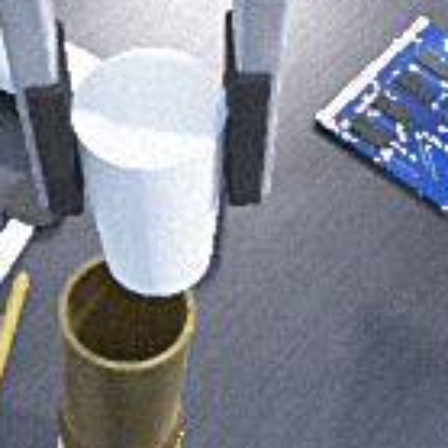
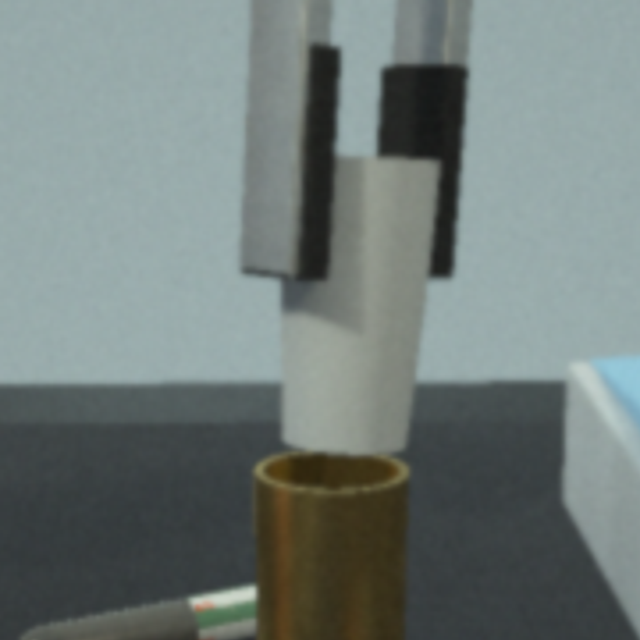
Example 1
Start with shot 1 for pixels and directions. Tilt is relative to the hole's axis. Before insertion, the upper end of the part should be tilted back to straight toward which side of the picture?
Right
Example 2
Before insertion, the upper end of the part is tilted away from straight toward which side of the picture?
Left
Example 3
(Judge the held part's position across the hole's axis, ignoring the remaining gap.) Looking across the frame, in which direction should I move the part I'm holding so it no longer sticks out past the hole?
To the left.
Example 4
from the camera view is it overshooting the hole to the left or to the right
to the right
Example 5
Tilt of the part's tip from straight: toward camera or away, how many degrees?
Away, 2°
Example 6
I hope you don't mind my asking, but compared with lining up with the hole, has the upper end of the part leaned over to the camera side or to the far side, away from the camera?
Camera side
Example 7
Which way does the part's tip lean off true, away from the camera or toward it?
Away
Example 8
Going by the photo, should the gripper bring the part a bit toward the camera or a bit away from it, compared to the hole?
A bit toward the camera, 8.9 mm.
